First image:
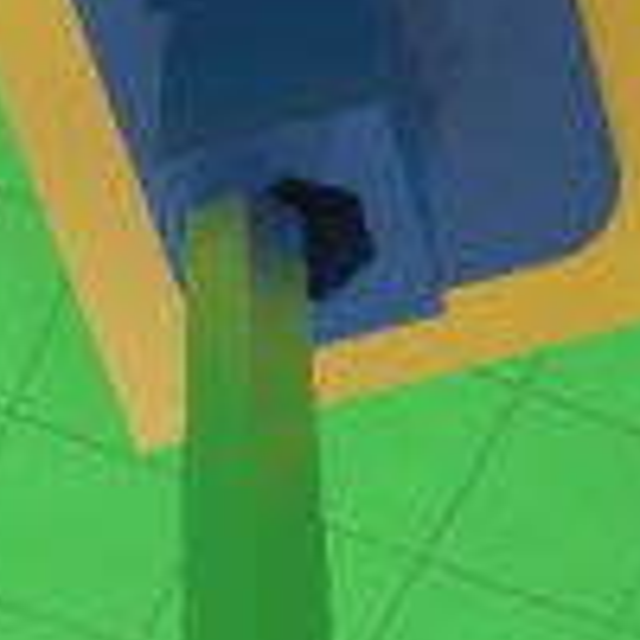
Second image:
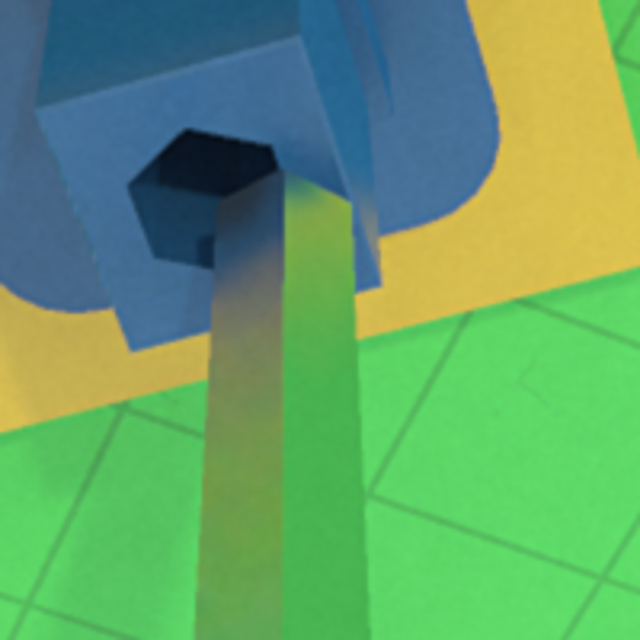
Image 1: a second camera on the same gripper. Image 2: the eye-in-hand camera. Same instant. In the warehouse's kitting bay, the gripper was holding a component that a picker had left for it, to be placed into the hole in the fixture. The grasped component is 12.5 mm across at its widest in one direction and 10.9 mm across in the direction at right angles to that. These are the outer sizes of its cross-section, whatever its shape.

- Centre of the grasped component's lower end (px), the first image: [244, 242]
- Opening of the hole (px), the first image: [305, 240]
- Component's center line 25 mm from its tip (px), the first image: [248, 389]
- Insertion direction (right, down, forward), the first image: [0.00, -0.53, 0.85]
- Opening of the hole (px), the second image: [212, 202]
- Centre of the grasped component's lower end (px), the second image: [284, 237]
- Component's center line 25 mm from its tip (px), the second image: [283, 393]
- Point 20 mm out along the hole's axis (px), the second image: [208, 329]
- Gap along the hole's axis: 0.003 m
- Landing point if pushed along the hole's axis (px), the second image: [283, 218]
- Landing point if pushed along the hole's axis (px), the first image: [244, 227]

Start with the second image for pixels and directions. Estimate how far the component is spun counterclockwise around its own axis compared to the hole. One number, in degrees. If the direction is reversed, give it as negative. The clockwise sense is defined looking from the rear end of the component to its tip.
-17

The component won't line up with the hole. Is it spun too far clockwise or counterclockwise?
It's spun 17° too far clockwise.

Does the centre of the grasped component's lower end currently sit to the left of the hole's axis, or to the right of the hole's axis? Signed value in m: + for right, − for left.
0.006

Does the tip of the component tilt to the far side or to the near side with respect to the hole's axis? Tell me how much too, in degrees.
Far side, 2 deg

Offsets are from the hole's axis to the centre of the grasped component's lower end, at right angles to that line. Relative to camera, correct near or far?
Near

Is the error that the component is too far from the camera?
Yes

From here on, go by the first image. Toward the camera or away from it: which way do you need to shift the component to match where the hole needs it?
Away

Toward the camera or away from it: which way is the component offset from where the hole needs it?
Toward

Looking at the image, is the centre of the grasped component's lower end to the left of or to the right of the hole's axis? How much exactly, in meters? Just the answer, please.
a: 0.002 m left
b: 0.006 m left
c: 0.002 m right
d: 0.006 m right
b

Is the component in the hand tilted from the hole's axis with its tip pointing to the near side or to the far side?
Near side

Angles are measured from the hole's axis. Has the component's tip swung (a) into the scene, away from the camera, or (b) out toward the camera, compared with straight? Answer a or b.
b
